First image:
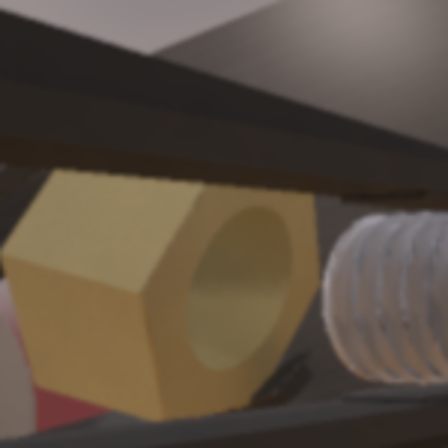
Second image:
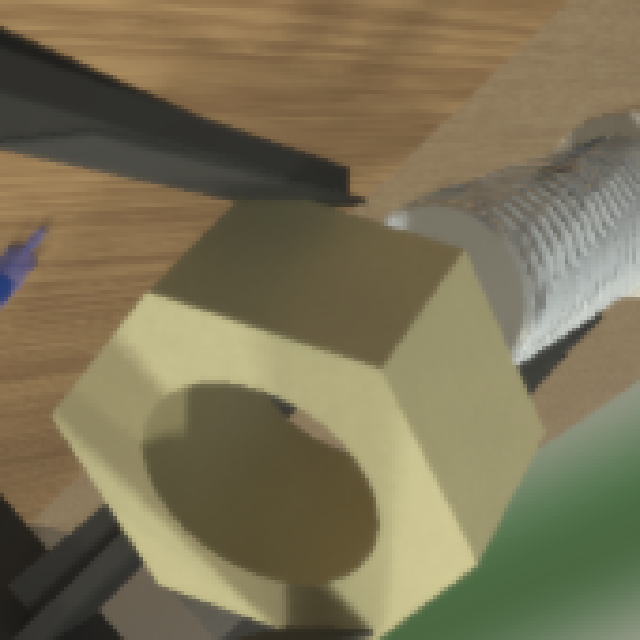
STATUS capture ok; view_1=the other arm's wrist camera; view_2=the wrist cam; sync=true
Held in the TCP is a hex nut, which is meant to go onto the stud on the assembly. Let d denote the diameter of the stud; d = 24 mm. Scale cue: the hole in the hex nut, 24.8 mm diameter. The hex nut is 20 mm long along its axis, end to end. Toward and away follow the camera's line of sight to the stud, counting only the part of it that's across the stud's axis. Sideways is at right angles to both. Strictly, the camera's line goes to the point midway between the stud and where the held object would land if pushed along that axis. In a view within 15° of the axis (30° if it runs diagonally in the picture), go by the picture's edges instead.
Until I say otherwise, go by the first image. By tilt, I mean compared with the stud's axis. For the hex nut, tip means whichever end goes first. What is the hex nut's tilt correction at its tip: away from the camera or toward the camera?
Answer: The tip needs 12.8° toward the camera.
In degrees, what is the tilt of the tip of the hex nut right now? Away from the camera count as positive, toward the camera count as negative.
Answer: +12.8°
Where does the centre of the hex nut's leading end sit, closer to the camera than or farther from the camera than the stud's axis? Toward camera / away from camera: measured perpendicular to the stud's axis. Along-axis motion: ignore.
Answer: closer
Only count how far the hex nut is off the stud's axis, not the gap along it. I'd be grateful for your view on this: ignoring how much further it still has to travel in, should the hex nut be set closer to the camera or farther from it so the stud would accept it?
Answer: farther
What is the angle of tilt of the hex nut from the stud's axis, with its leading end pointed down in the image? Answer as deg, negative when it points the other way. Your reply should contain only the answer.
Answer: 15.6
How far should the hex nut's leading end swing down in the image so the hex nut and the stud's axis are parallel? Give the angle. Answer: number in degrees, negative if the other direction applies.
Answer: -15.6
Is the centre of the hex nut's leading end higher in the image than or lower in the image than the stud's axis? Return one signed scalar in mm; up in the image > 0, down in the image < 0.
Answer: 2
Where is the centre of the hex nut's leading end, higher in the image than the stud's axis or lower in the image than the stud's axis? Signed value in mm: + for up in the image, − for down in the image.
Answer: 2
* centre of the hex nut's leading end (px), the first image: [242, 287]
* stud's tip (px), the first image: [377, 298]
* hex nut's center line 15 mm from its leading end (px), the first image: [150, 261]
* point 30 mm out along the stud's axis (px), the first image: [212, 300]
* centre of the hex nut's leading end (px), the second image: [348, 365]
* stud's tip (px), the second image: [440, 296]
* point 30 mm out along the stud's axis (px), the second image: [310, 360]
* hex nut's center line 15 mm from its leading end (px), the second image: [284, 452]
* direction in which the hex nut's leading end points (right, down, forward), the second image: [0.31, -0.58, 0.75]
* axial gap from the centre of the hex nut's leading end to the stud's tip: 23 mm
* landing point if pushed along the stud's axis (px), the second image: [441, 316]
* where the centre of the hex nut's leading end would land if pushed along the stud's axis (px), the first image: [370, 285]
